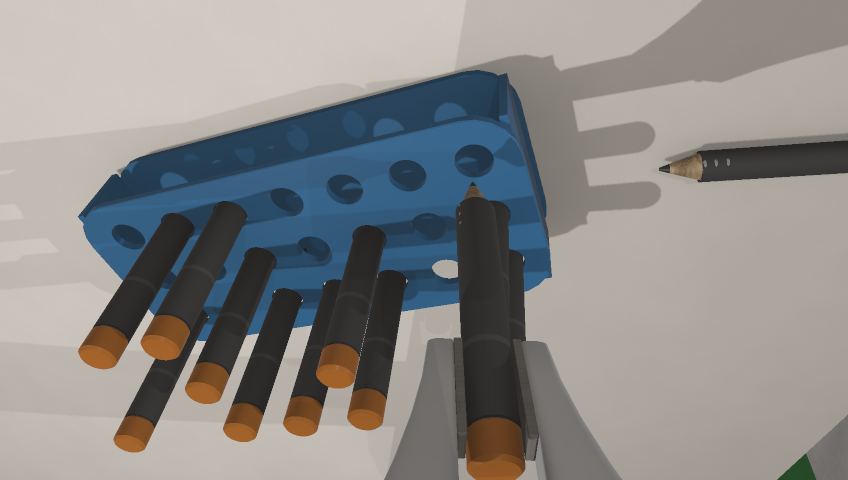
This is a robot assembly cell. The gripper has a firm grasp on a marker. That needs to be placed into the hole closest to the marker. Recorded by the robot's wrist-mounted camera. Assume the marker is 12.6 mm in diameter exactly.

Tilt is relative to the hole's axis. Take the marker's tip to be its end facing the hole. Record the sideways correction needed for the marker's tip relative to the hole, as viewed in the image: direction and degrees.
Right, 5°
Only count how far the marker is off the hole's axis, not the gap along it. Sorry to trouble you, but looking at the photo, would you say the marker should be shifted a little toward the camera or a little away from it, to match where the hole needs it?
away
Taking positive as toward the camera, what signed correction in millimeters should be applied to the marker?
-0.7 mm
